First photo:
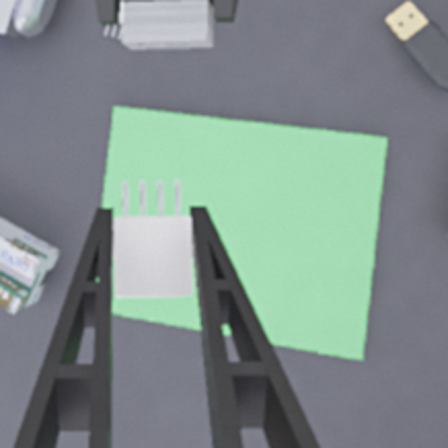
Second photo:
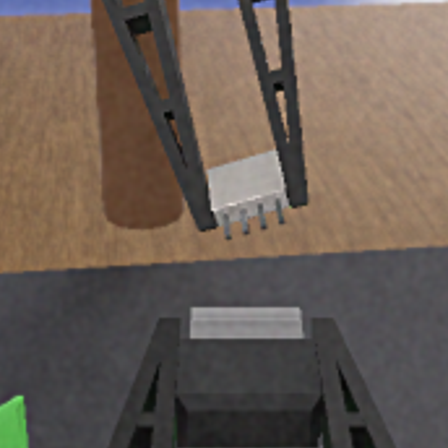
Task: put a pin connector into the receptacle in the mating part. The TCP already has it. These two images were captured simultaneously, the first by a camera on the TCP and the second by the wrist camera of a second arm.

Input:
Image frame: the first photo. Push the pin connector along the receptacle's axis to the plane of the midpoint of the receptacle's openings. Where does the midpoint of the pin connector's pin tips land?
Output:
(155,44)

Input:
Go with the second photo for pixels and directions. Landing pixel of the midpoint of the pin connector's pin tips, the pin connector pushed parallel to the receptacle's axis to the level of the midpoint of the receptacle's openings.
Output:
(260,320)

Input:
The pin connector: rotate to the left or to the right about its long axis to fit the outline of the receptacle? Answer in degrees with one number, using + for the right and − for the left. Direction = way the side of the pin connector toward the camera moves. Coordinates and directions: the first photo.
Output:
-17

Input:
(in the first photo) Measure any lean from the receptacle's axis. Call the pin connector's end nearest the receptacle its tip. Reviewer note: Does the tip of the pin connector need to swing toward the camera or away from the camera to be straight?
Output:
The tip needs to swing 4° toward the camera.

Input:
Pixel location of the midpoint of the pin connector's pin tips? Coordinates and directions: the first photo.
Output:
(151,180)

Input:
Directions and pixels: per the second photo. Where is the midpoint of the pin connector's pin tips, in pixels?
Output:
(255,230)

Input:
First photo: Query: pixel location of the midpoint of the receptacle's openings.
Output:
(167,44)

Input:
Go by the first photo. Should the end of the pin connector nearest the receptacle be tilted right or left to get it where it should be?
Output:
right

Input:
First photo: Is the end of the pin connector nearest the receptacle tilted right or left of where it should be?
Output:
left

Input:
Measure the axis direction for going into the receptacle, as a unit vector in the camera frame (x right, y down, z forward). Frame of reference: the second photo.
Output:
[0.00, 0.45, -0.89]

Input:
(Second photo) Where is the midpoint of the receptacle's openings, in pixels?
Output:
(245,325)

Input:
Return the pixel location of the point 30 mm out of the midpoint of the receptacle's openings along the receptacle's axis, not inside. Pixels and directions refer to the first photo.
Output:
(163,191)

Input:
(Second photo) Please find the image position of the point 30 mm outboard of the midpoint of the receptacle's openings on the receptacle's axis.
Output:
(241,229)

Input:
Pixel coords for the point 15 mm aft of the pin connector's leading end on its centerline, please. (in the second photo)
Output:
(248,187)

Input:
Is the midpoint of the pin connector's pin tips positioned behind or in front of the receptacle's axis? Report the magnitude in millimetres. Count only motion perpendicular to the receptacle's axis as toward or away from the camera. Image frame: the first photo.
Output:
0 mm

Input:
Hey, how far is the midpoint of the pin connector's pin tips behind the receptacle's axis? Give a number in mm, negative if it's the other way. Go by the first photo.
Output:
0

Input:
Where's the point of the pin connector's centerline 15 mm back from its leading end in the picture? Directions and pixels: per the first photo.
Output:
(152,256)

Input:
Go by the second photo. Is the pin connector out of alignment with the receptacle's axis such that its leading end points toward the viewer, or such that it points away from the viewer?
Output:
Away
